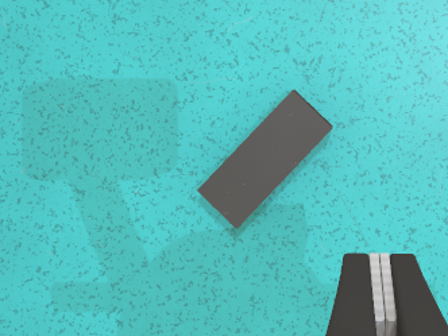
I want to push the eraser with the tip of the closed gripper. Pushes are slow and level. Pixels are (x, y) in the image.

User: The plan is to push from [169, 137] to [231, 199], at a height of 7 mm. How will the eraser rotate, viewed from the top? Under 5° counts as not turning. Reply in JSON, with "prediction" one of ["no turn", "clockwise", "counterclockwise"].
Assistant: {"prediction": "counterclockwise"}
